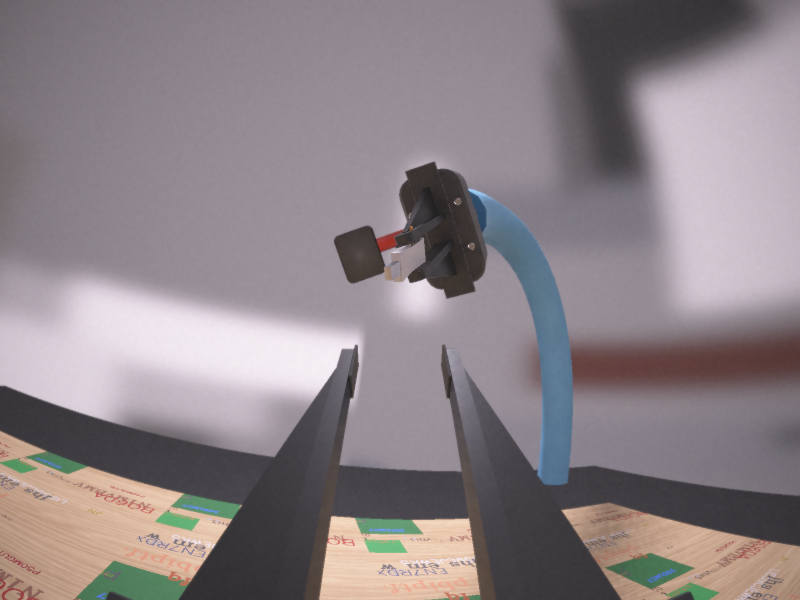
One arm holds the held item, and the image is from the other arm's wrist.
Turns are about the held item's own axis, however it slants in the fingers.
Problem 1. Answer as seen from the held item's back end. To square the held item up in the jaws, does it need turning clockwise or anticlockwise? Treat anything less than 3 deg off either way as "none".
Clockwise
